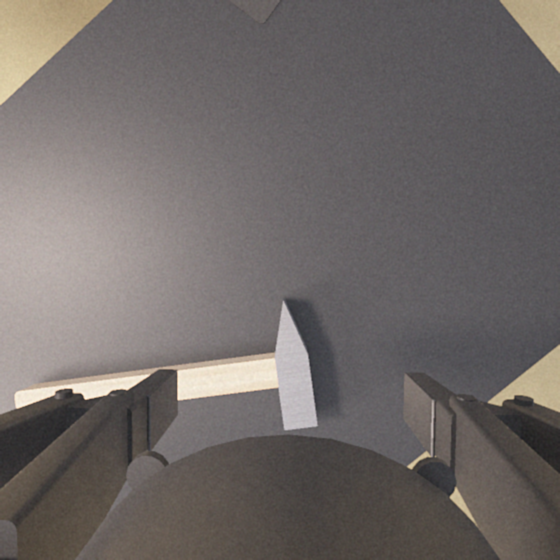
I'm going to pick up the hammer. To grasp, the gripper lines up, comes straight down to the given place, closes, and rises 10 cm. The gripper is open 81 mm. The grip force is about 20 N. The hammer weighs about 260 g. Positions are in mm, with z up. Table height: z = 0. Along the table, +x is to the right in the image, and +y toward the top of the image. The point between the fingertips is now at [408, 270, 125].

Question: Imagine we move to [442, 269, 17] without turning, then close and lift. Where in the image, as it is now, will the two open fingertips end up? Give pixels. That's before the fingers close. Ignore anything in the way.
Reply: [280, 336] and [407, 338]

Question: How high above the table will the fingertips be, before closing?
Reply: 17 mm

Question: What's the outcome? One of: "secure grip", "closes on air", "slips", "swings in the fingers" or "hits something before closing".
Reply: hits something before closing
